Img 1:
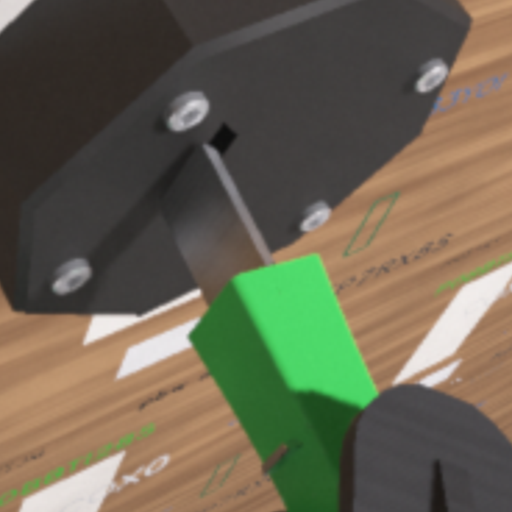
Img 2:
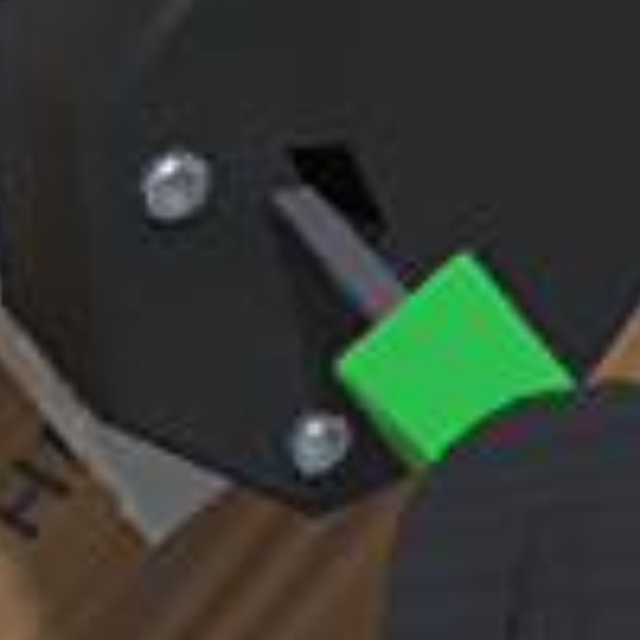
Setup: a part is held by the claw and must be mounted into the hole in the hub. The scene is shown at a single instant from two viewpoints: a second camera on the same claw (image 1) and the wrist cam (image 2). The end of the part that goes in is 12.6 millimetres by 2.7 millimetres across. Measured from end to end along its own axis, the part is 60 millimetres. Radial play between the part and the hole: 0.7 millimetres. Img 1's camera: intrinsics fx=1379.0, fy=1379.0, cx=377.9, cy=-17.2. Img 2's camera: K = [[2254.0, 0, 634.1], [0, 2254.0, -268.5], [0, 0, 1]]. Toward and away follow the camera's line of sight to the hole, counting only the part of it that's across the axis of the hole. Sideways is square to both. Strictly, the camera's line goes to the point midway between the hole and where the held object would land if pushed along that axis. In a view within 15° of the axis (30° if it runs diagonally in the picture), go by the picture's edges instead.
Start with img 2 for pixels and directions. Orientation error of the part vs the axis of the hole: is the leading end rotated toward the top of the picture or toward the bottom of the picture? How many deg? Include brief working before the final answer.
Leading end at [319, 229]
20 mm back along its center line: [464, 389]
If it were straight, that would be at [472, 369]
The difference has a component of 20.2 px toward the bottom of the picture
At about 15.45 px/mm, that's 20.2 / 15.45 = 1.3 mm
Its back end leans asin(1.3 / 20) = 4° that way, so its leading end points toward the top of the picture
Answer: 4° up
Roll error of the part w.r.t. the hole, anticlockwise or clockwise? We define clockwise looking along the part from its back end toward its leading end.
anticlockwise
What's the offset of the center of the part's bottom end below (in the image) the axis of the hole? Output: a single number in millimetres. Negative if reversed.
+2.6
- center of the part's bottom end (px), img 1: [188, 171]
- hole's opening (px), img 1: [205, 164]
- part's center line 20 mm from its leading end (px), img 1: [267, 326]
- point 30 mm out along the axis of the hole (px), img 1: [345, 387]
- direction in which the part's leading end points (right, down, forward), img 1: [-0.48, -0.76, 0.45]
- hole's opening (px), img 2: [345, 203]
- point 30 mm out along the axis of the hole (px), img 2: [588, 417]
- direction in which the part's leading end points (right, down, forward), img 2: [-0.59, -0.38, 0.72]
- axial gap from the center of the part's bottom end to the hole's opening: 0.5 mm
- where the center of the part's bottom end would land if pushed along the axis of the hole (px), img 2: [315, 226]
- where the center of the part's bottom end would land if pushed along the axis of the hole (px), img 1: [186, 167]
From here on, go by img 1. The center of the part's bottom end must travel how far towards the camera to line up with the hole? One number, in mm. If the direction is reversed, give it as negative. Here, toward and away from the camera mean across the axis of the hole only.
-1.9
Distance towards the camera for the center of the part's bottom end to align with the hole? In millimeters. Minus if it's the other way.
-1.9
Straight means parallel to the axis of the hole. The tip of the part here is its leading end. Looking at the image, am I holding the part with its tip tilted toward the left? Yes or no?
No
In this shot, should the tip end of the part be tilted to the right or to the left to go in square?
It should be tilted to the left.
